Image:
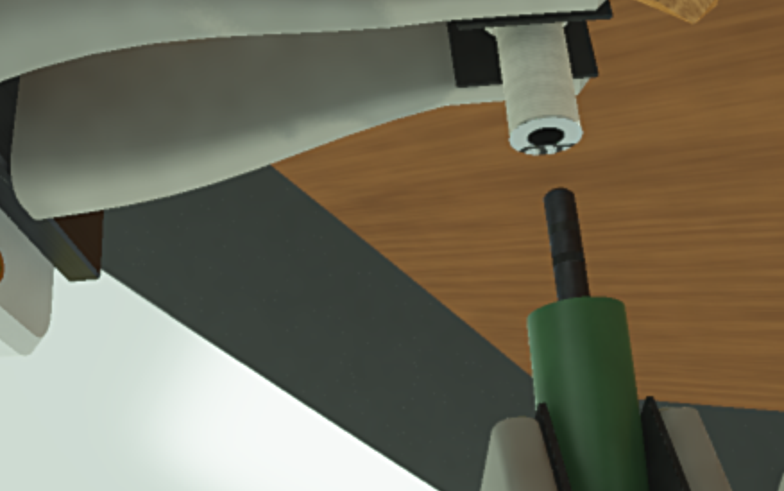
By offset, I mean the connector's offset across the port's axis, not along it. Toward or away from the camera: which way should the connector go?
Toward the camera
